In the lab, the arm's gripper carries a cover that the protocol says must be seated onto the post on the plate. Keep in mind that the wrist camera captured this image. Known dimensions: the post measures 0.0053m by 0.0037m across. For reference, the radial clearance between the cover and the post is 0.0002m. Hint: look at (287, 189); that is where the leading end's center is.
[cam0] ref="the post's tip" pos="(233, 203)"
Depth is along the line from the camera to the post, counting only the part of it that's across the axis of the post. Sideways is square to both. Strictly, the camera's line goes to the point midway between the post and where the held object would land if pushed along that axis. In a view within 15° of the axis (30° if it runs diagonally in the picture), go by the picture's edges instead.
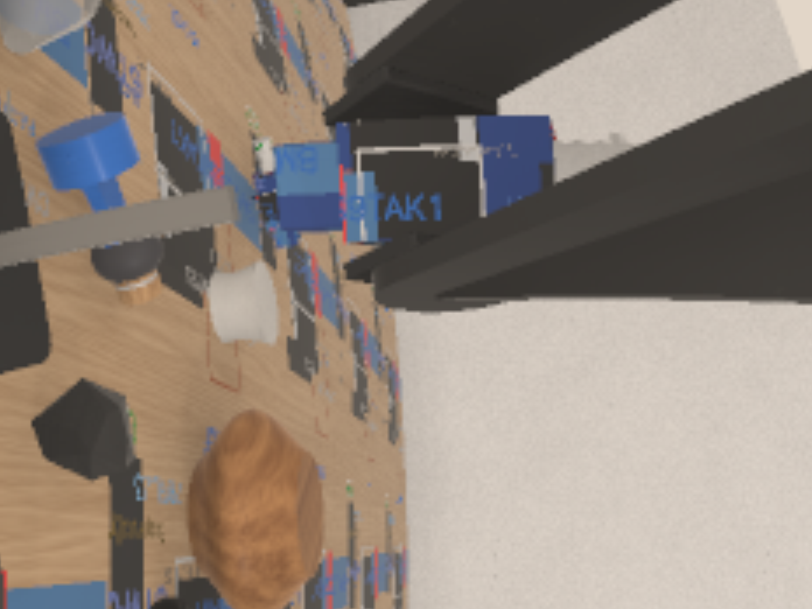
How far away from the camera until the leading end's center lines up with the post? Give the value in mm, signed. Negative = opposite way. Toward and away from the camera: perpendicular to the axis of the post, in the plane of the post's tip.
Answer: +5.6
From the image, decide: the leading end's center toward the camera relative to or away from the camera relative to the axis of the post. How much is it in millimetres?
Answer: Toward, 5.6 mm
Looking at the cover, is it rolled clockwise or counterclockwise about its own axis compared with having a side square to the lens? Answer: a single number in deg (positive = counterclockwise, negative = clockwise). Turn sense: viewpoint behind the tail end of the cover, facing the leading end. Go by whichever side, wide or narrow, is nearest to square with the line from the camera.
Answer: -5
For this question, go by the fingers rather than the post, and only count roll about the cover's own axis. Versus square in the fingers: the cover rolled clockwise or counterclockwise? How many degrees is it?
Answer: Counterclockwise, 14°
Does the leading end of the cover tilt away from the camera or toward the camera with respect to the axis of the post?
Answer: Away
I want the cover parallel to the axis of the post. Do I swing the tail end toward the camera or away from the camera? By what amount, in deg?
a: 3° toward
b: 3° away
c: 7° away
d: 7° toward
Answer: c
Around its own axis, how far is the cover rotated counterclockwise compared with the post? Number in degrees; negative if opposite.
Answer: -1
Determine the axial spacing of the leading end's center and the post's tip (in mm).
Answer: 9.5 mm
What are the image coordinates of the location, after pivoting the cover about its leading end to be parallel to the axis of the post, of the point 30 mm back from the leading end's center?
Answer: (506, 160)
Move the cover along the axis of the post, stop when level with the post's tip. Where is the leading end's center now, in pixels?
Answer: (222, 201)
